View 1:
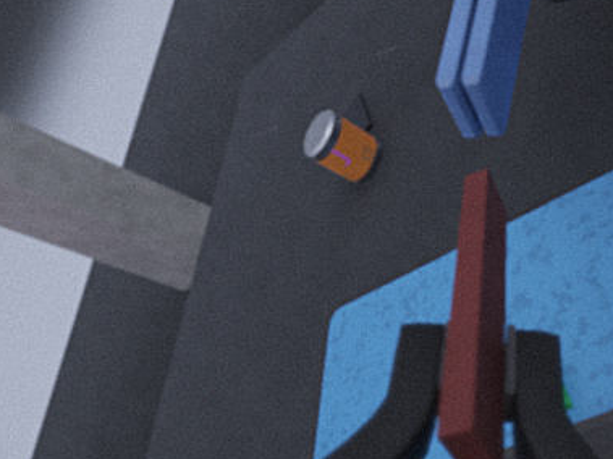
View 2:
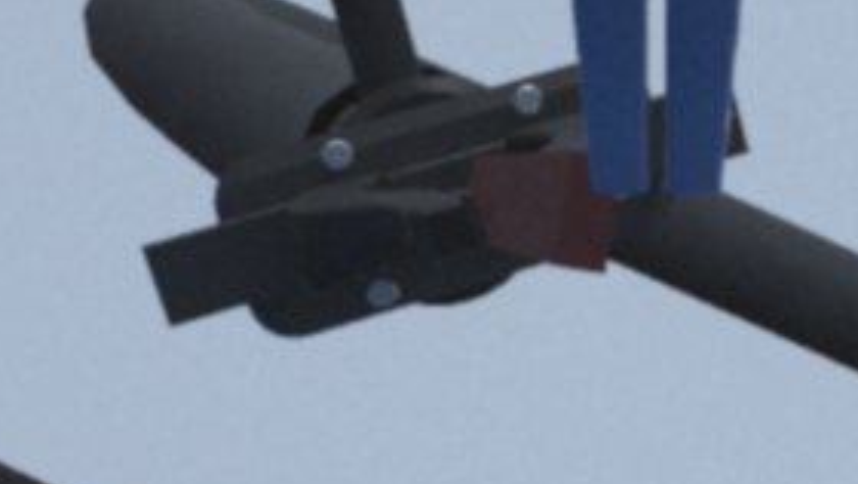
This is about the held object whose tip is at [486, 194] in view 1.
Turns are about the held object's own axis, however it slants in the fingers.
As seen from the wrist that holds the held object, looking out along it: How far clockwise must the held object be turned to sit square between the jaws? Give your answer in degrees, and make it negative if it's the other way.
+26
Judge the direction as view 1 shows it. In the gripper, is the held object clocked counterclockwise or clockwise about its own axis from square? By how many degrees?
26 deg counterclockwise
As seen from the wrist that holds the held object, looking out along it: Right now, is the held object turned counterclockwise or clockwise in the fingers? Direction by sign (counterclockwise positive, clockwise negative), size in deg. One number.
+26
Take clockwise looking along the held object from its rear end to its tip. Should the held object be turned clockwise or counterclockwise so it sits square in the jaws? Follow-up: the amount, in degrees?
26 deg clockwise
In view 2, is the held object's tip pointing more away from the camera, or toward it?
Toward
